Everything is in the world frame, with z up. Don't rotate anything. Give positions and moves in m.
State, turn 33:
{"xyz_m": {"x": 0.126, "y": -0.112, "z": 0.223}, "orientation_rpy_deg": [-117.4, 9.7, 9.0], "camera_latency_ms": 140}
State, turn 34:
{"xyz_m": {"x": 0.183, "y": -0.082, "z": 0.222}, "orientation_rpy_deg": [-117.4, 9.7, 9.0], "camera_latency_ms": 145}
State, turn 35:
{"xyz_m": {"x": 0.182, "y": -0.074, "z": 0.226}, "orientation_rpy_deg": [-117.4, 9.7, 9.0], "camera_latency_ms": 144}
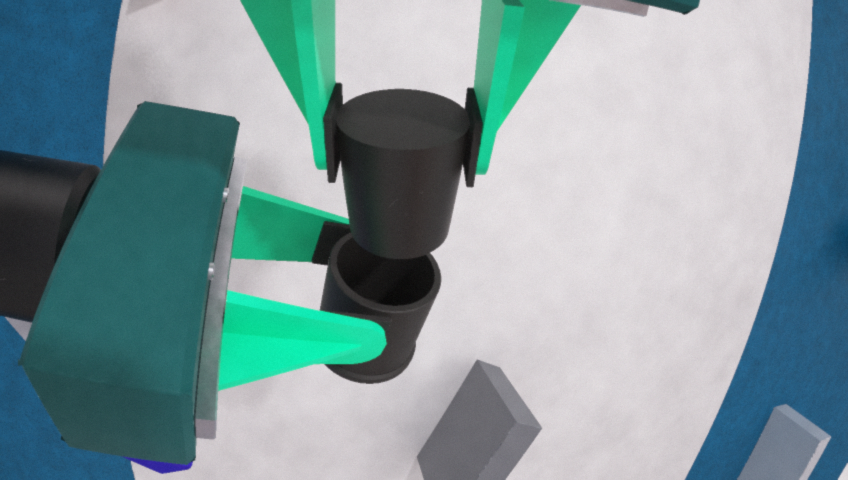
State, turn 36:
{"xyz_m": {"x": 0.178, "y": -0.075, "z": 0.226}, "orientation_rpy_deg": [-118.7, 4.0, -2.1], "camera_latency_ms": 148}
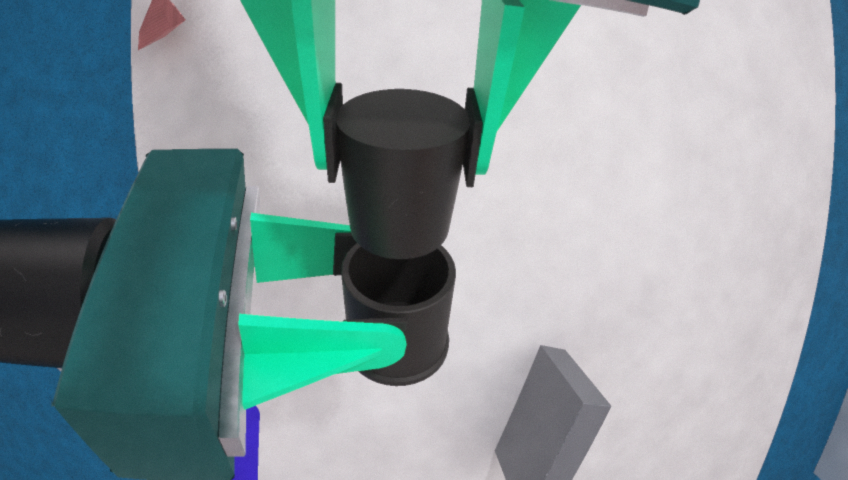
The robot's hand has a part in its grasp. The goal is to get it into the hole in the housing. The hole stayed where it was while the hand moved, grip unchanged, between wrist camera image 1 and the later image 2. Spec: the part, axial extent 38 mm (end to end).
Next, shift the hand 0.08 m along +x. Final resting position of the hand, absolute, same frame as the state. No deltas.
{"x": 0.258, "y": -0.075, "z": 0.226}
